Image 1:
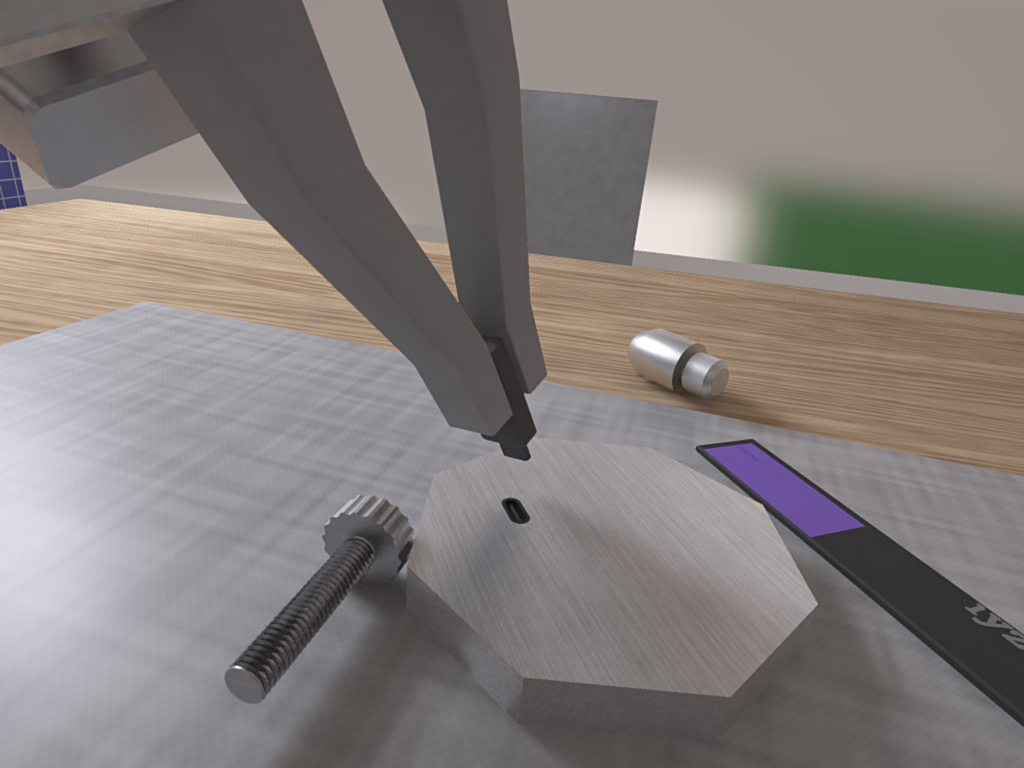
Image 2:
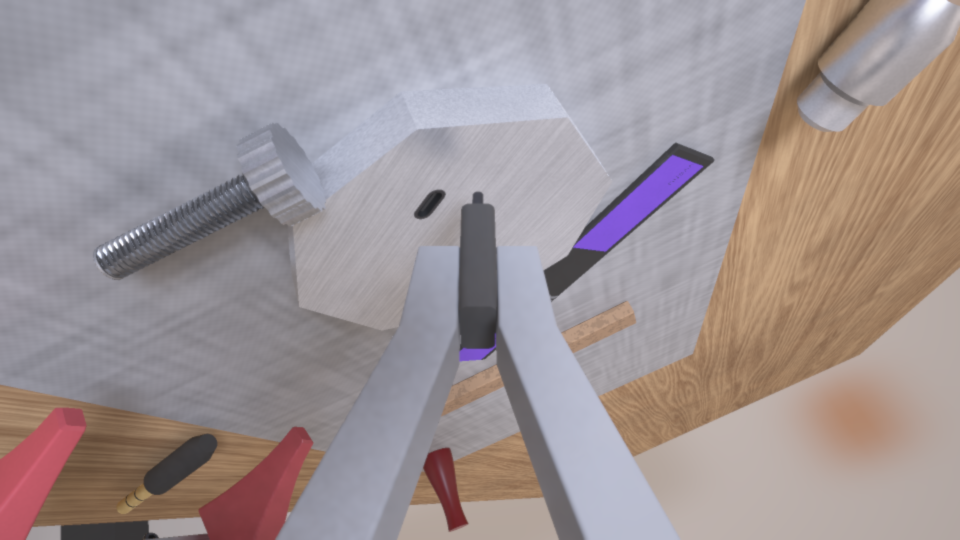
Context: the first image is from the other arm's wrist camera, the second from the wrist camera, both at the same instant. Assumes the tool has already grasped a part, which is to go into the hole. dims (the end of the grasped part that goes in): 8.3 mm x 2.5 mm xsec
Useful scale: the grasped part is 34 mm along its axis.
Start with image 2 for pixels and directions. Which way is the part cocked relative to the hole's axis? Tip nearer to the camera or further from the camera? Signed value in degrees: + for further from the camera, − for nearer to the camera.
16

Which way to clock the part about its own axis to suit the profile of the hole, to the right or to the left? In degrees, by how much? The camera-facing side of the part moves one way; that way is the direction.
34° right

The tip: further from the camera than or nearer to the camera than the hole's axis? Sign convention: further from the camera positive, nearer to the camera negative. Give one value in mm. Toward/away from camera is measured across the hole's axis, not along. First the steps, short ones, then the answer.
Image 2: tip at (477, 204), hole at (429, 204)
Image 1: tip at (517, 455), hole at (515, 510)
Let g be the gap along the axis, d the offset away from image 2's camera, and s the offset to the right in image 2
s ≈ 10.2 mm
In image 2 it looks 4.0 mm out along the axis: 0.81 g + 0.59 d - 0.03 s = 4.0
In image 1 it looks -0.9 mm across the axis (right is positive): 0.95 d + 0.32 s = -0.9
Solving: g = 8.5 mm, d = -4.4 mm
Answer: -4.4

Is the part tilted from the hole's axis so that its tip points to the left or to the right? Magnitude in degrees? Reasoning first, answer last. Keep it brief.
Tip at (477, 204)
30 mm back along its center line: (477, 311)
If it were straight, that would be at (530, 319)
The difference has a component of 45.3 px to the left
At about 5.19 px/mm, that's 45.3 / 5.19 = 8.7 mm
Its back end leans asin(8.7 / 30) = 17° that way, so its tip points to the right
Answer: 17° right
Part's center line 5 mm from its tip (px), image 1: (511, 441)
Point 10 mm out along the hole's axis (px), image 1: (519, 475)
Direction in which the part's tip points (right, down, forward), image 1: [0.28, 0.79, 0.54]
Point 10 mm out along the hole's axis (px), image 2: (442, 237)
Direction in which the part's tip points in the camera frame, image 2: [0.00, -0.74, 0.67]
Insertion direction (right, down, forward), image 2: [-0.35, -0.81, 0.47]
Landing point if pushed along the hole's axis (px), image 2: (465, 177)
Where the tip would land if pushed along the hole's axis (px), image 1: (514, 484)

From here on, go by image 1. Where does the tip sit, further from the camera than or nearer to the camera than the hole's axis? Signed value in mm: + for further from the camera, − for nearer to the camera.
11.1

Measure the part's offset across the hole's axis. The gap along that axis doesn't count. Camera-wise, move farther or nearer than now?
Nearer

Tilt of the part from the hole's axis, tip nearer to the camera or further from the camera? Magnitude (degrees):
12° further

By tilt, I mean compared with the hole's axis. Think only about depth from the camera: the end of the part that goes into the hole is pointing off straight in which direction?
Away from the camera
